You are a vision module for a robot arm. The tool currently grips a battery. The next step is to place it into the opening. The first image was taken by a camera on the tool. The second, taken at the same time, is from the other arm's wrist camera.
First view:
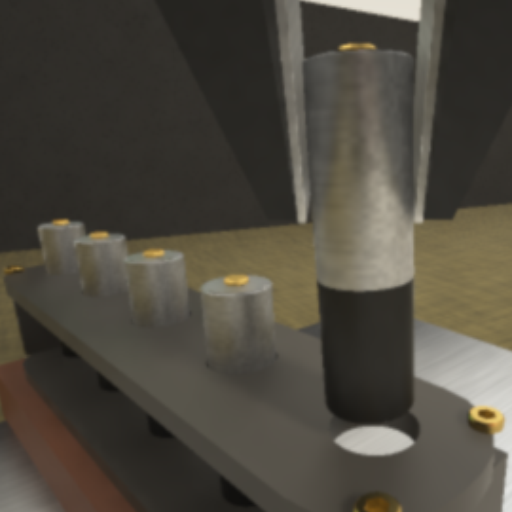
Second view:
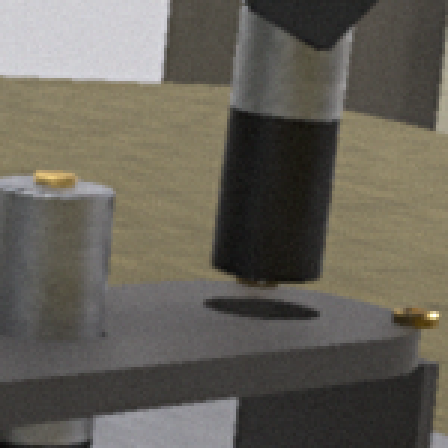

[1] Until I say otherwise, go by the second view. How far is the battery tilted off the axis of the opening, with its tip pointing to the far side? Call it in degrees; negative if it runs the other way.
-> +2

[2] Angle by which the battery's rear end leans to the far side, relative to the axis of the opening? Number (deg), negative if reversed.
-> -2

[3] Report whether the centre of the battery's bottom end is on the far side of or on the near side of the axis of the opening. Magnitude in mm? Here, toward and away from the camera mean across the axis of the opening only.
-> 1 mm to the near side

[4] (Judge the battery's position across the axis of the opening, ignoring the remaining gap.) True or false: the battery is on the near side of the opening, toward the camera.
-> True
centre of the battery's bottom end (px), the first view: [369, 400]
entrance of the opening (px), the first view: [374, 425]
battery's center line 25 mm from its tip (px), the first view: [364, 248]
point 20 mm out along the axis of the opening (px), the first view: [375, 311]
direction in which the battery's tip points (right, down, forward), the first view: [0.04, 0.95, 0.30]
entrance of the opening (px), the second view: [261, 308]
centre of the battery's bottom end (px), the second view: [265, 272]
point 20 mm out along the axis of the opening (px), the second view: [277, 153]
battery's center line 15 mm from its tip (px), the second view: [279, 156]
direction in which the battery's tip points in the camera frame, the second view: [-0.13, 0.98, 0.14]
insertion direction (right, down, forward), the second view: [-0.10, 0.99, 0.10]
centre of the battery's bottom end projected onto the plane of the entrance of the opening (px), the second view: [261, 309]
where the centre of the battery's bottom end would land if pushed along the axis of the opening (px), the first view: [369, 426]

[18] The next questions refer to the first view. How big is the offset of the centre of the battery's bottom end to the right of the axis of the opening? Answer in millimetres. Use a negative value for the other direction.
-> -1

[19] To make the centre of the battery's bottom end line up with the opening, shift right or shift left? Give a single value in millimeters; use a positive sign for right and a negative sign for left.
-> +1
